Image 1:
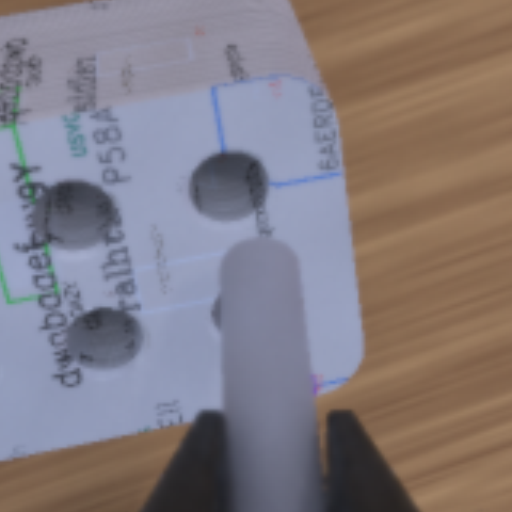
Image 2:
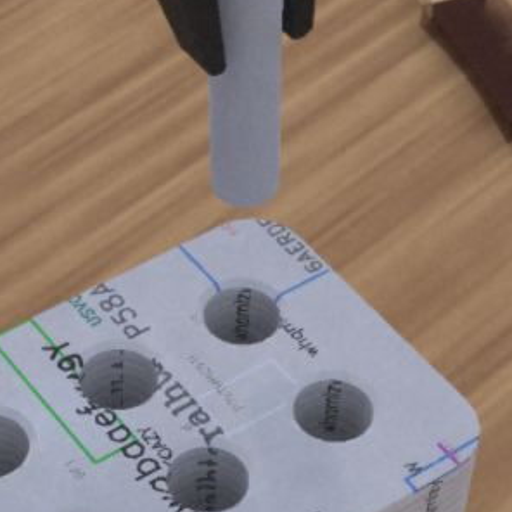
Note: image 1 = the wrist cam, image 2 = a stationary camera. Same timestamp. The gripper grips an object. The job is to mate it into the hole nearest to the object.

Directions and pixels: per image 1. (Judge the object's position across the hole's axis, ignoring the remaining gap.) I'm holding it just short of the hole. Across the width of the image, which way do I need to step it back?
To the left.

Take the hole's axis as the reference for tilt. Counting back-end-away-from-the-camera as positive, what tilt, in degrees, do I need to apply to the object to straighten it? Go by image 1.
-3 degrees

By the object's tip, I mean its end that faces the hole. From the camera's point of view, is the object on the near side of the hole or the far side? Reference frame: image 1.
The near side.

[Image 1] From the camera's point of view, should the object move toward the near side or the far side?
Toward the far side.

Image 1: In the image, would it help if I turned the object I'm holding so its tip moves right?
No
